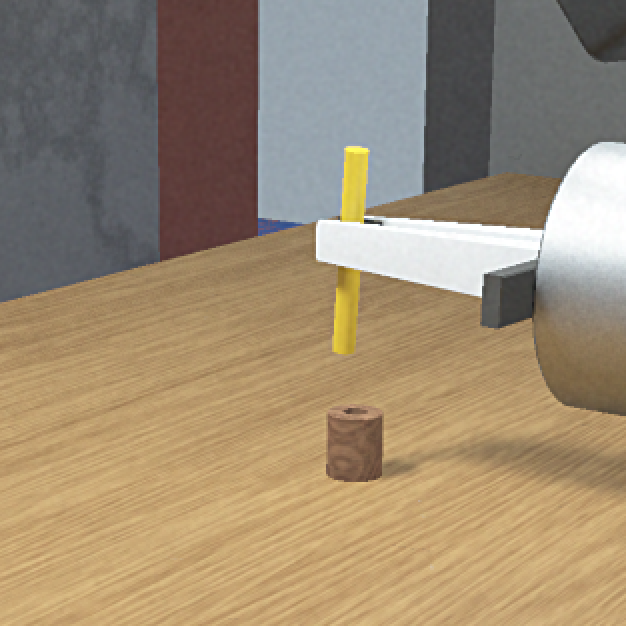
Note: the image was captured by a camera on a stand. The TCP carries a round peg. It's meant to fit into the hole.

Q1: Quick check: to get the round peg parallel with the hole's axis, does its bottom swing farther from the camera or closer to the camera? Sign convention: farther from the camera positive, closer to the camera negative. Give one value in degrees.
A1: -7

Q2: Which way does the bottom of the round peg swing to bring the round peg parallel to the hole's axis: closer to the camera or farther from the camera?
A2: Closer

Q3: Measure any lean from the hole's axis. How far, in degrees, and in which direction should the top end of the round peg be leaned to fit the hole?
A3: 3° to the left

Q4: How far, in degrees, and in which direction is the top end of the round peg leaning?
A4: 3° to the right

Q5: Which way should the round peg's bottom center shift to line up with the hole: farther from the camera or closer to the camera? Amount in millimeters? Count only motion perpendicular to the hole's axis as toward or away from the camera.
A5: Can't tell exactly from this view: probably between 8.0 mm closer and 3.0 mm farther. I'd look again from closer, or from another side.

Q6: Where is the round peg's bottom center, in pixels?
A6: (343, 350)

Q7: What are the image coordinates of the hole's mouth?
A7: (355, 411)

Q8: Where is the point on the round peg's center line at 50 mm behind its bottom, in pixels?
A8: (354, 191)

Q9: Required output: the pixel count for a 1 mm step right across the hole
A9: 3.3

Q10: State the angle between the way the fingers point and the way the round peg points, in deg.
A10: 85°

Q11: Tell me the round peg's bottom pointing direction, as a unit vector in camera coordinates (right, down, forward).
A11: [-0.11, 0.91, 0.40]

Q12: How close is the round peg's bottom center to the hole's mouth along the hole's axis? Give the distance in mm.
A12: 18.4 mm

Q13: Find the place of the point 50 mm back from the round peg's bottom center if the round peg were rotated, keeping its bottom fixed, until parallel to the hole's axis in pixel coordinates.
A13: (346, 186)

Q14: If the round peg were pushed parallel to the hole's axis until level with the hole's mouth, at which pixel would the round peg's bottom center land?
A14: (342, 409)

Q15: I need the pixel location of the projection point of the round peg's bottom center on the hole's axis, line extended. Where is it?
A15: (356, 352)
